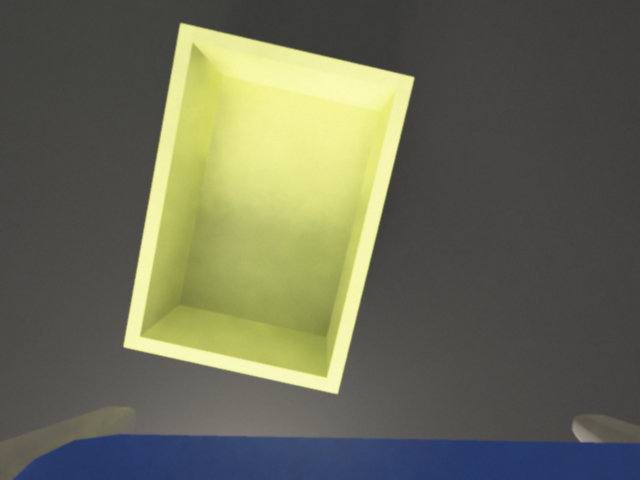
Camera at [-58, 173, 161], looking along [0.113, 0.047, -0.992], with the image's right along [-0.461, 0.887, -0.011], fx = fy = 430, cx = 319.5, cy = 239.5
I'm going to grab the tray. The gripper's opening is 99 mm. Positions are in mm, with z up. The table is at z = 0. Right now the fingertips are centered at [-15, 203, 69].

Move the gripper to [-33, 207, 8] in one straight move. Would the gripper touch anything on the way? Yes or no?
Yes

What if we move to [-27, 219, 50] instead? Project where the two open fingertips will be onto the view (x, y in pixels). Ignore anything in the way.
[239, 368] and [607, 373]
